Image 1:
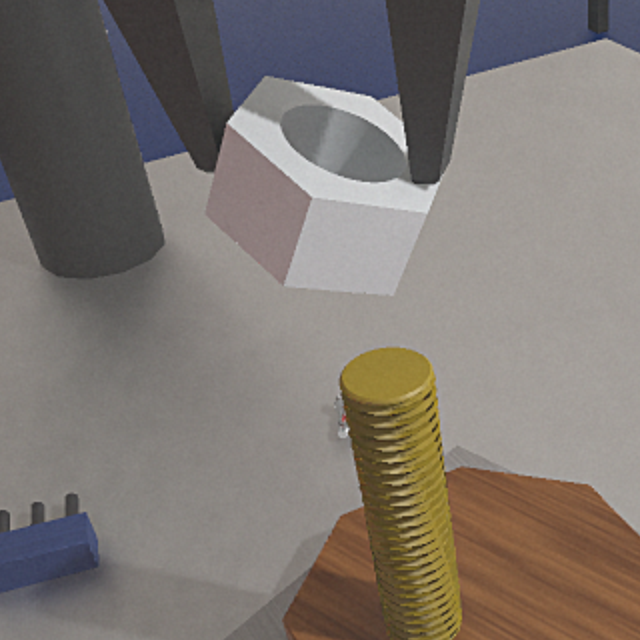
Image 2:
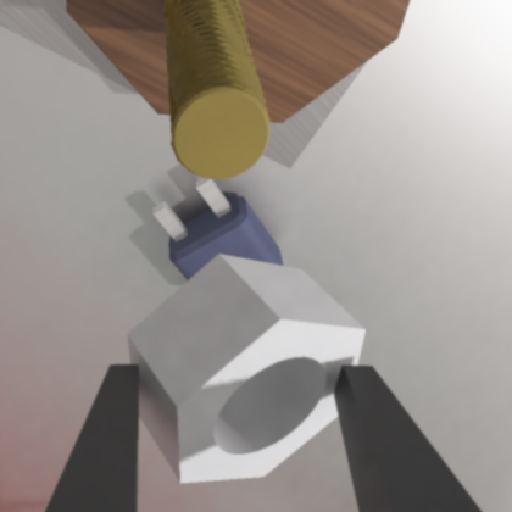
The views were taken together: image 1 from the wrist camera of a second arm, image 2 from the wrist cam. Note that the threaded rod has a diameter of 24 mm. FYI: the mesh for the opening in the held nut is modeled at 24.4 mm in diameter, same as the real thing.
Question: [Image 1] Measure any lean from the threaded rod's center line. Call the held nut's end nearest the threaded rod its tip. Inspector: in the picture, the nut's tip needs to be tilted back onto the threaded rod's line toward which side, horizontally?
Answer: Right
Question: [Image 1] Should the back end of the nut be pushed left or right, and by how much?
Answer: Left, 24°
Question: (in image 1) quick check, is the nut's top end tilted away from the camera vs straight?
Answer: no
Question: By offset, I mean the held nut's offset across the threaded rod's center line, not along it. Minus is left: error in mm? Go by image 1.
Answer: -10.1 mm
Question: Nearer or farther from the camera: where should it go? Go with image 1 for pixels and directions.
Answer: farther
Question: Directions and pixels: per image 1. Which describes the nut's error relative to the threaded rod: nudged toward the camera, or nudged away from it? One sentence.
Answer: It's nudged toward the camera.
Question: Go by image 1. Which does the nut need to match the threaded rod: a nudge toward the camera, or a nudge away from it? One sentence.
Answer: It needs a nudge away from the camera.
